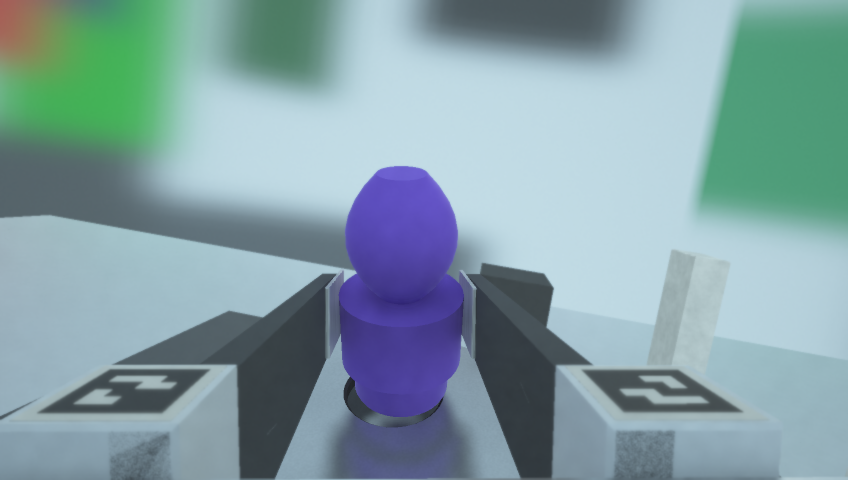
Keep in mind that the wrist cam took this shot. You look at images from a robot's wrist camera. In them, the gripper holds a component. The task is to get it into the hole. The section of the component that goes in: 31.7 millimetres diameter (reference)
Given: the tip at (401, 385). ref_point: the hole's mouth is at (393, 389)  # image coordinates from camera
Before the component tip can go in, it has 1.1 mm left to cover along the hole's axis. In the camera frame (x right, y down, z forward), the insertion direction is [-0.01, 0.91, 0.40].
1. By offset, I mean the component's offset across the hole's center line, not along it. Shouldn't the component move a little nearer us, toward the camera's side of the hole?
Yes
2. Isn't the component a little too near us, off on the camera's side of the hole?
No
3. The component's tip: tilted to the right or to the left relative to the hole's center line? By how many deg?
0°
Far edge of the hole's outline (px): (394, 360)
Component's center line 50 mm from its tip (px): (401, 255)
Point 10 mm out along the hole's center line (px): (393, 366)
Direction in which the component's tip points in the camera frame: [-0.01, 0.91, 0.40]
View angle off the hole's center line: 49°
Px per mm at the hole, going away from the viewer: 2.0
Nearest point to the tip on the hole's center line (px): (393, 387)
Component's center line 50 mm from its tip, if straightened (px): (401, 255)
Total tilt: 0°
